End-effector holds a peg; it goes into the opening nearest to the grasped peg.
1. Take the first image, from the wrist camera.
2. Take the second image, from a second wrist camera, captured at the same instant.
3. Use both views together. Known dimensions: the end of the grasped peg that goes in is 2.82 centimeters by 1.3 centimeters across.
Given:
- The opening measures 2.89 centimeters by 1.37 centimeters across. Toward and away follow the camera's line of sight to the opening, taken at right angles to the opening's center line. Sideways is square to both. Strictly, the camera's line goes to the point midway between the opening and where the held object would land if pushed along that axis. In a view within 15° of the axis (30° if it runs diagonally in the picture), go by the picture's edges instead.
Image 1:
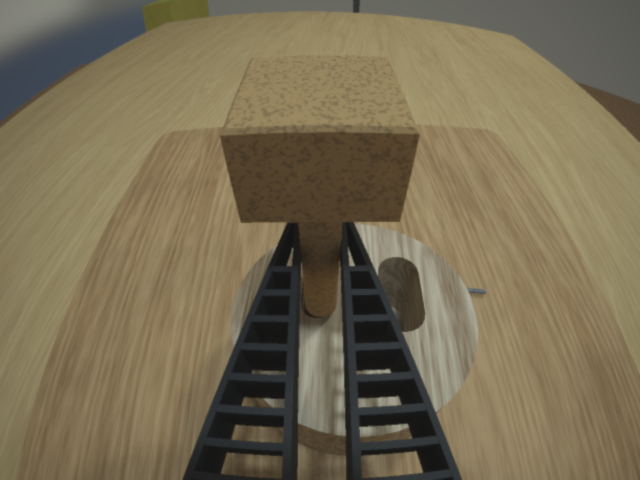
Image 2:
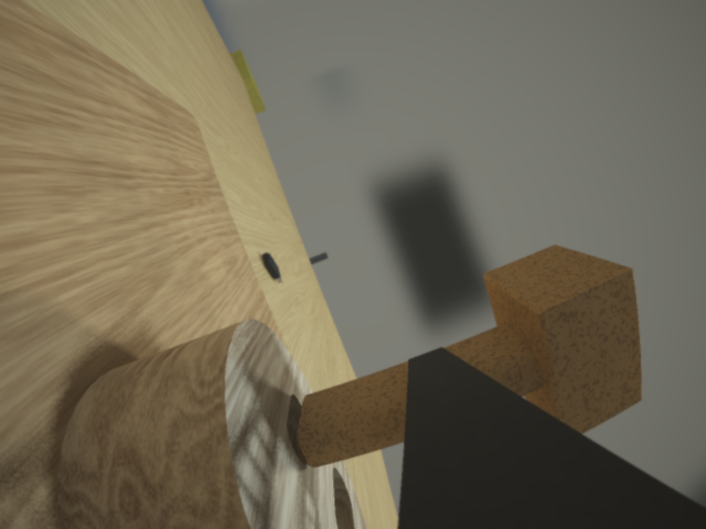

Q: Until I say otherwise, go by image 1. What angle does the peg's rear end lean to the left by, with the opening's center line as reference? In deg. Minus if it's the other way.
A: 0
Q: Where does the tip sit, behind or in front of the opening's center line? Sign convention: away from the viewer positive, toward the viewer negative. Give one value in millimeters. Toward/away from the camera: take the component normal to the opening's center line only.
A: -1.0
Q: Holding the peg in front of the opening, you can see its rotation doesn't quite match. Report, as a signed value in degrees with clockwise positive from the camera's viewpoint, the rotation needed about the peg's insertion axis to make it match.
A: +3 degrees
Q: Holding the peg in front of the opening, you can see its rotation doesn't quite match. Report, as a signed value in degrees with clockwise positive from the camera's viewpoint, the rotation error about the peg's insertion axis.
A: -3 degrees
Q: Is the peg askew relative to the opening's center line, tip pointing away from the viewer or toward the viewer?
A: away
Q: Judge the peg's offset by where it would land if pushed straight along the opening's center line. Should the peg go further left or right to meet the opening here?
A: left
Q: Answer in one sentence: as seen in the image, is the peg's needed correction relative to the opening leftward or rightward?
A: Its needed correction is leftward.
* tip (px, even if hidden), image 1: (320, 288)
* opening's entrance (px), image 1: (317, 289)
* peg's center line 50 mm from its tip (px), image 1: (320, 204)
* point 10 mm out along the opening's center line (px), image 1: (317, 275)
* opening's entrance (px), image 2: (298, 427)
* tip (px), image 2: (308, 429)
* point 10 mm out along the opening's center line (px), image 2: (331, 416)
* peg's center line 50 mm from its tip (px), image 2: (478, 371)
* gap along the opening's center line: 2.4 mm
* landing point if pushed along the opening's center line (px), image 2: (300, 432)
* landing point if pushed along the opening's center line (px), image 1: (320, 291)
